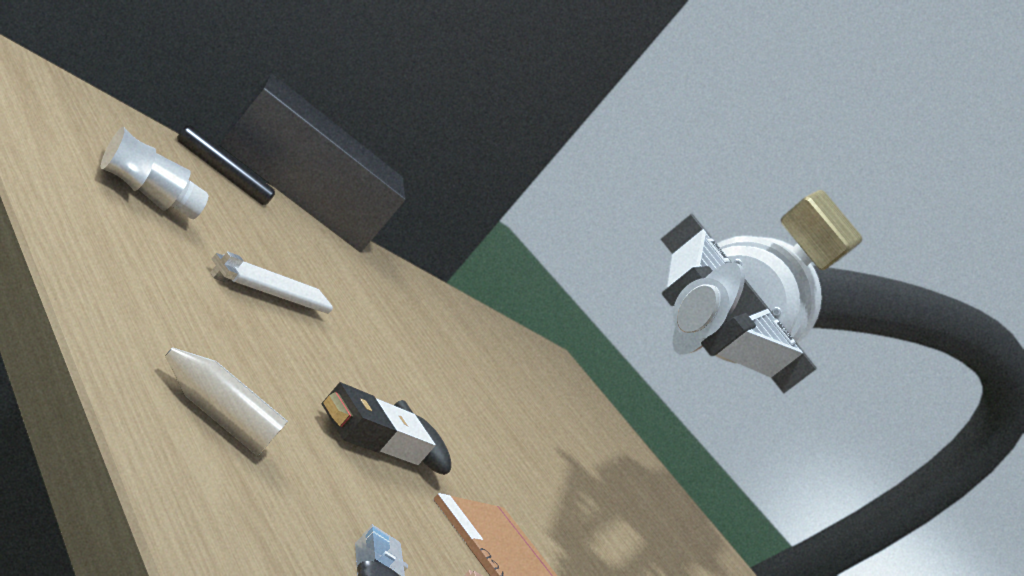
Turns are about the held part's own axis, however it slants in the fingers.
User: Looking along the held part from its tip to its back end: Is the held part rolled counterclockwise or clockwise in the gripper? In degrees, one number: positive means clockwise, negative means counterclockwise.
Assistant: -18

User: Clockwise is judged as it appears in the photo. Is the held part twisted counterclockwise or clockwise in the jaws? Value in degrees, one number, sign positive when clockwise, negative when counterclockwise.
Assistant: -18
